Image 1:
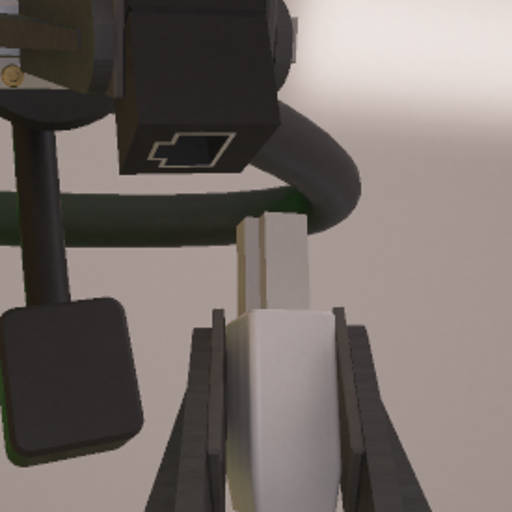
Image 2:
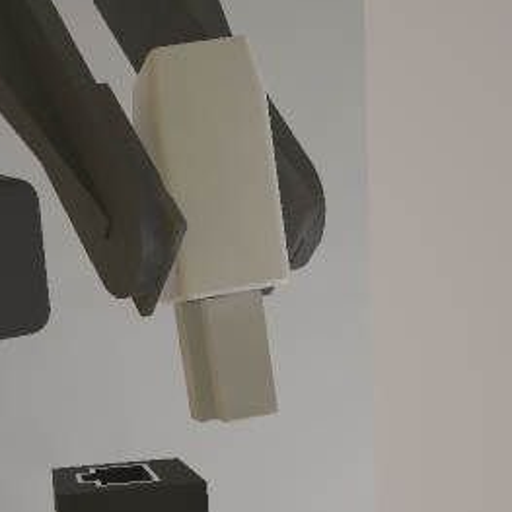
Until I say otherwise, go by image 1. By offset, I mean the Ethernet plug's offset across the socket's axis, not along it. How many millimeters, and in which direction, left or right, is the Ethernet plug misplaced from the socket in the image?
11 mm, right
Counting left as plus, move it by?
11 mm
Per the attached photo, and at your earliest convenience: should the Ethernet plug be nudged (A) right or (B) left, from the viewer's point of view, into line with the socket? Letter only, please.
B
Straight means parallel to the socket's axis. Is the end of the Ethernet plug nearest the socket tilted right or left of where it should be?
right
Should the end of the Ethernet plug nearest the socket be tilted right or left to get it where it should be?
left
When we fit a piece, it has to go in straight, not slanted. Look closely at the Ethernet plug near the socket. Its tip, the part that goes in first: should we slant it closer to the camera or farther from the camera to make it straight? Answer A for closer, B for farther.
A
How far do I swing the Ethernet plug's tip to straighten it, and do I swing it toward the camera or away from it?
2°, toward the camera
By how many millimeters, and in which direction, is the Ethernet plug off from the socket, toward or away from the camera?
14 mm away from the camera
